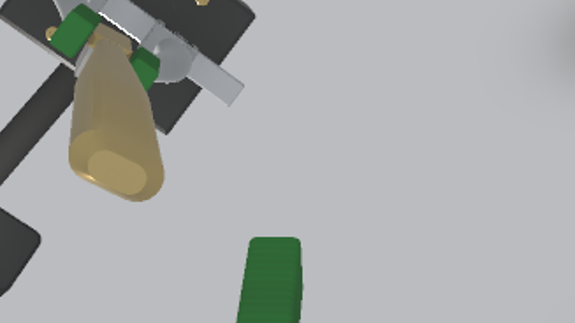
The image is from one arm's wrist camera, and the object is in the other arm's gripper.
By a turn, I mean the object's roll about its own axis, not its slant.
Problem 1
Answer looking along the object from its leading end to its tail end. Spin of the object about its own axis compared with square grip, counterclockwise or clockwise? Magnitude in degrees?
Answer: 8° counterclockwise

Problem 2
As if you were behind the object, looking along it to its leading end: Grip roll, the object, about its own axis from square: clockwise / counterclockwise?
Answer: Clockwise
